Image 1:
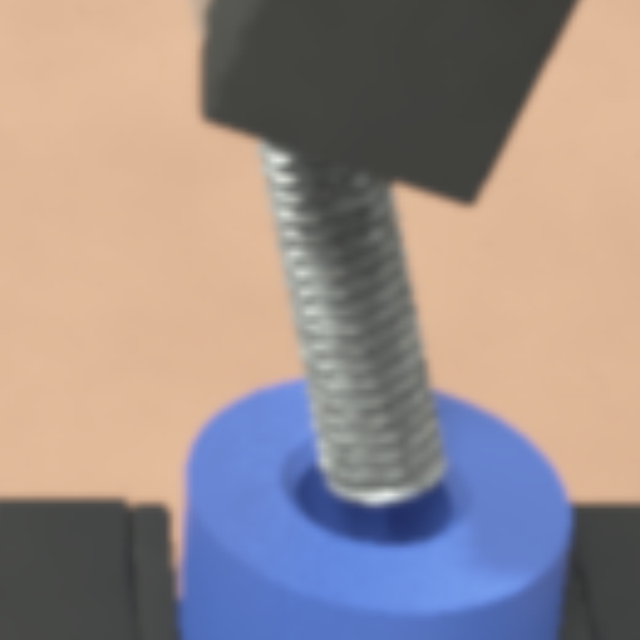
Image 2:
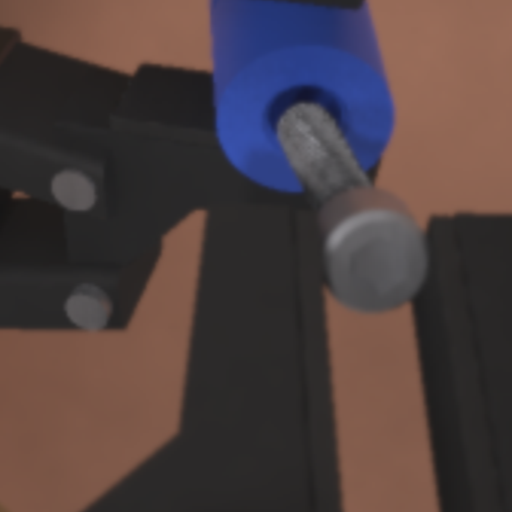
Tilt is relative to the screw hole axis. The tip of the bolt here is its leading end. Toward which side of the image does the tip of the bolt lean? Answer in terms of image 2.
Left
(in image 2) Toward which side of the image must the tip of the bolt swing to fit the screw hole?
Right
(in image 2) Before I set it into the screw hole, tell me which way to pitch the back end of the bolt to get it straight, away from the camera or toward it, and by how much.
Away from the camera by 12°
